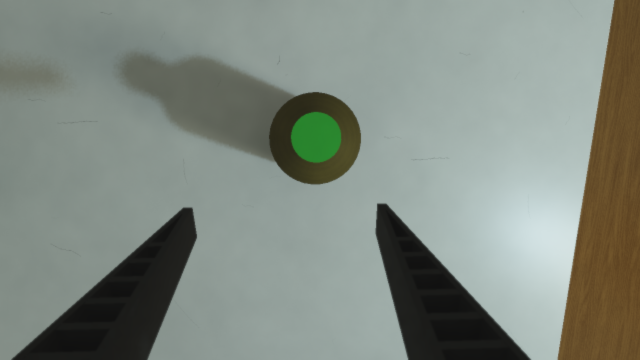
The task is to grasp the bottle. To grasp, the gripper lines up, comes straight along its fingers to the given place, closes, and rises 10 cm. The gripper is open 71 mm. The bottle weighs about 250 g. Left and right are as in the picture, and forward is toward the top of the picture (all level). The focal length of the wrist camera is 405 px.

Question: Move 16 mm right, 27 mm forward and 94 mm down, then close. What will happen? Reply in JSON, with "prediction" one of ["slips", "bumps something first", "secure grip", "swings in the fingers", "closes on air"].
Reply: {"prediction": "secure grip"}
